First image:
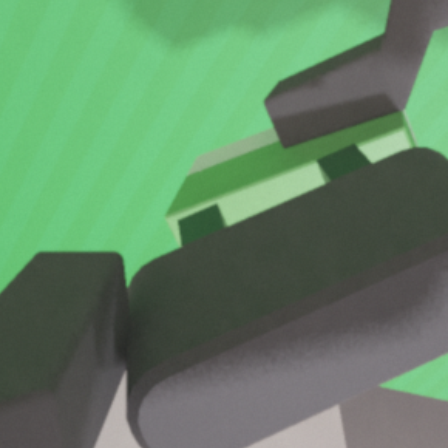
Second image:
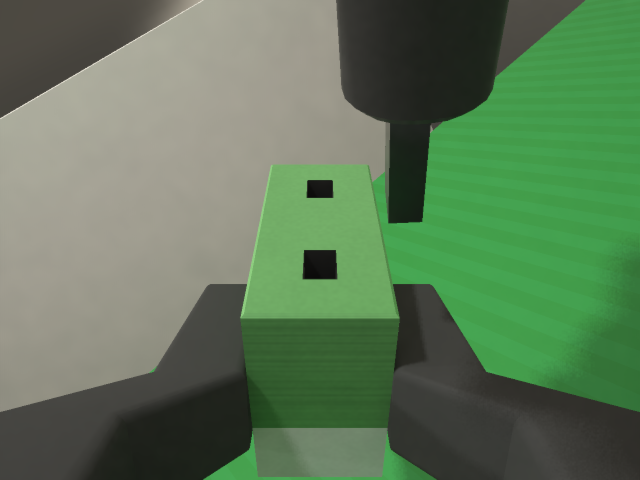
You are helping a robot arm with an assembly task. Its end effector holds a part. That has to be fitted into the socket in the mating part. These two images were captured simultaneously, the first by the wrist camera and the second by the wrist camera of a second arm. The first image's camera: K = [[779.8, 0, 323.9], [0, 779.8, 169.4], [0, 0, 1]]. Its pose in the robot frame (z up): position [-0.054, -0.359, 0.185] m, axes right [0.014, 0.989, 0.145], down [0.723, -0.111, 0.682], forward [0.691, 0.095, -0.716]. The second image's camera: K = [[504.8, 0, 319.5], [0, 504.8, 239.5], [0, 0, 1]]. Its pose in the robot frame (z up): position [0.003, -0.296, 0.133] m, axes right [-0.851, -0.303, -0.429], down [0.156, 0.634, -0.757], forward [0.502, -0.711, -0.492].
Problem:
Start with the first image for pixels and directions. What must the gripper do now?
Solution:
Tilt the part's back end 15 deg left and 4 deg to the far side, pivoting on its tip. Shift the part 5.7 mm right and 8.8 mm to the far side. Then guide it straight in.
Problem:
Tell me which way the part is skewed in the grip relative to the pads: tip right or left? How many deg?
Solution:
left, 14 deg
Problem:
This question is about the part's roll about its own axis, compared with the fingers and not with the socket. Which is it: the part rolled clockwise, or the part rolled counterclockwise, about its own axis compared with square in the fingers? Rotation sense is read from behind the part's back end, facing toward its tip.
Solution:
counterclockwise
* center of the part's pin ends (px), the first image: (271, 191)
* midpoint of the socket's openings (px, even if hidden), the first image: (302, 221)
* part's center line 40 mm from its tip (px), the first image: (338, 328)
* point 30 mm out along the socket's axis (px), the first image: (290, 315)
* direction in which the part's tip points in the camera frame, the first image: [-0.23, -0.32, 0.92]
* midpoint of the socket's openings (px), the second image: (319, 221)
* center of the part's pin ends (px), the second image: (395, 153)
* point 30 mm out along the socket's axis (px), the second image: (319, 1)
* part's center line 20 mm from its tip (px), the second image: (399, 5)
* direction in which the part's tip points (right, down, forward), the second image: [0.09, 0.68, 0.72]
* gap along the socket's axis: 10.9 mm
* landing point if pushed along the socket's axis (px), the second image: (389, 221)
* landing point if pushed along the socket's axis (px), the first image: (277, 166)
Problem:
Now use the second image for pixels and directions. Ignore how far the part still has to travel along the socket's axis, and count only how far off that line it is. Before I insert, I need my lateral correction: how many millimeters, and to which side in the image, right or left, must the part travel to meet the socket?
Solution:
10.4 mm, left
